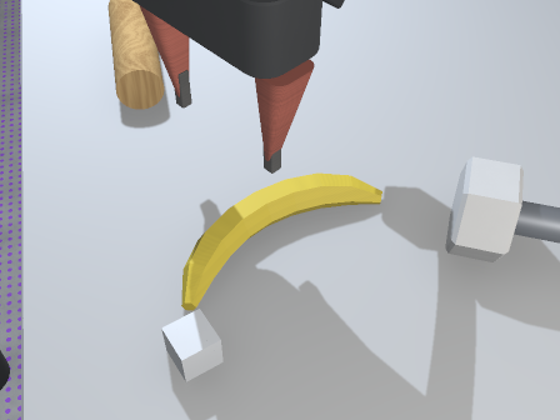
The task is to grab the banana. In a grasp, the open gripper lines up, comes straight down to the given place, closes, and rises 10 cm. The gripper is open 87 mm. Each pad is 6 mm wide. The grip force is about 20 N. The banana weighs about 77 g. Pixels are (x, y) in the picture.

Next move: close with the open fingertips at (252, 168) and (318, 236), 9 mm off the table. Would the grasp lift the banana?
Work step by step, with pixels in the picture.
Way in: clear.
The fingers overlap it by 16 mm from their tips.
Width at the pads: 29 mm
Once gripped, the pads press on it about 10° from head-on.
Weight: about 77 g
Center of mass: (267, 217), 23 mm horizontally from the middle of where it's gripped
The pads can hold that.
Answer: Yes
